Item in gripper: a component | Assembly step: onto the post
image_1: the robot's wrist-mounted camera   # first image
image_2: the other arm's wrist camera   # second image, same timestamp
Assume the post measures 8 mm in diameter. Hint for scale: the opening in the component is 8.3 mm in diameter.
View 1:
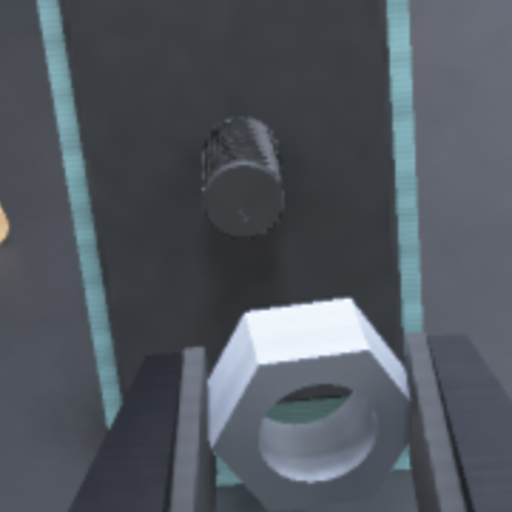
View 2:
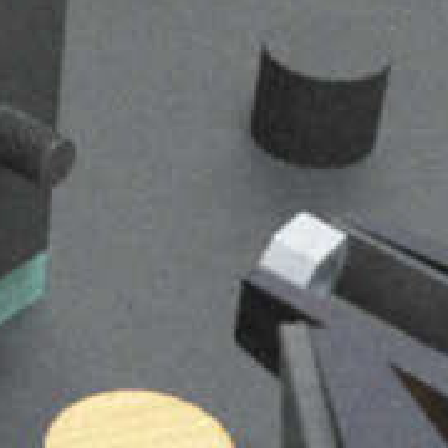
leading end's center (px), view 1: (301, 378)
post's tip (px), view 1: (243, 201)
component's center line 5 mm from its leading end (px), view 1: (313, 418)
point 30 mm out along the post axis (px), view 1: (251, 356)
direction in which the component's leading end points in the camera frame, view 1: [-0.11, -0.56, 0.82]
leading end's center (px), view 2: (275, 262)
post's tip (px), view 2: (58, 164)
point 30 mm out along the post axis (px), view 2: (229, 259)
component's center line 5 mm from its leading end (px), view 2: (308, 280)
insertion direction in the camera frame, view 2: [-0.73, -0.47, 0.50]
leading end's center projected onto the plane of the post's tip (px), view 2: (75, 152)
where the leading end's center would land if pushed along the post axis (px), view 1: (281, 193)

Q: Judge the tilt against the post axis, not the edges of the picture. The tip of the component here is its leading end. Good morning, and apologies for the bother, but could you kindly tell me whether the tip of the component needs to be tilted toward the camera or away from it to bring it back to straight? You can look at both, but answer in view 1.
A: Away

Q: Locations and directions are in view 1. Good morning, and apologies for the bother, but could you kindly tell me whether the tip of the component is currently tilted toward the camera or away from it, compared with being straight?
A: Toward

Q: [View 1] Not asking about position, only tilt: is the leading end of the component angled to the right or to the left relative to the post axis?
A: left

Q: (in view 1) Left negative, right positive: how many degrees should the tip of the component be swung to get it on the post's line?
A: 6°

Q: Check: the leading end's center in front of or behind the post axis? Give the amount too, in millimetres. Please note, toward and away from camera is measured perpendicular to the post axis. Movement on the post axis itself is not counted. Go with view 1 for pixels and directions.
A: 0.5 mm in front

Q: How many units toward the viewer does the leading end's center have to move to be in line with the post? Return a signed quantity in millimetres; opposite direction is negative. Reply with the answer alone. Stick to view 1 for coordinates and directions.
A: -0.5
